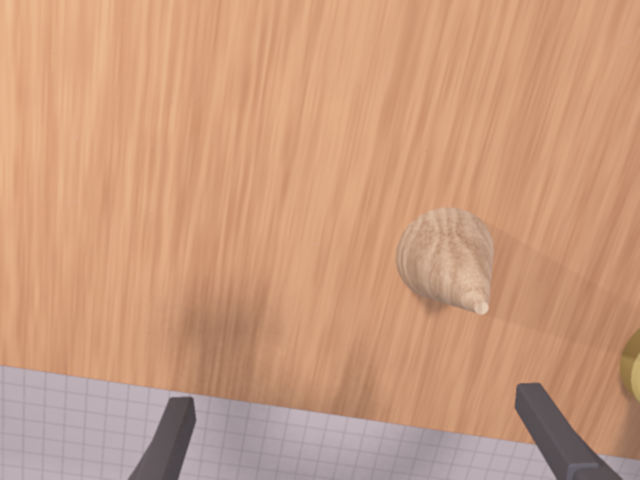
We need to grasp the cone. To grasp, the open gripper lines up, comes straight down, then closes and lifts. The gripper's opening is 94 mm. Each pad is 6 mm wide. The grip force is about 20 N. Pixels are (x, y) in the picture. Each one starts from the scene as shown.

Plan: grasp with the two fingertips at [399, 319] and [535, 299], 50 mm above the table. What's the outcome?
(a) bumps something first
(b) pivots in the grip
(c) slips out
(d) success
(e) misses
c

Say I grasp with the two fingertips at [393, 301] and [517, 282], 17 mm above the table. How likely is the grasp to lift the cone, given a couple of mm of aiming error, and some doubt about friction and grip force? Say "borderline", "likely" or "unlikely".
unlikely

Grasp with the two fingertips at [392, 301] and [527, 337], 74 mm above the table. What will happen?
The fingers miss it, and close on air.

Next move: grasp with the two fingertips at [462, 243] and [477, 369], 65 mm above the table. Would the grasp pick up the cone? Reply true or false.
true

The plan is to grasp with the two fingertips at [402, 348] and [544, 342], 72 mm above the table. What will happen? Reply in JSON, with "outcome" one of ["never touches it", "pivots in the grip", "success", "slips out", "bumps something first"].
{"outcome": "never touches it"}

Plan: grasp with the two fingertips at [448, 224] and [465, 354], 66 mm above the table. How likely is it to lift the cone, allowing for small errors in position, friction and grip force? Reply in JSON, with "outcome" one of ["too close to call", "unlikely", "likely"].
{"outcome": "too close to call"}
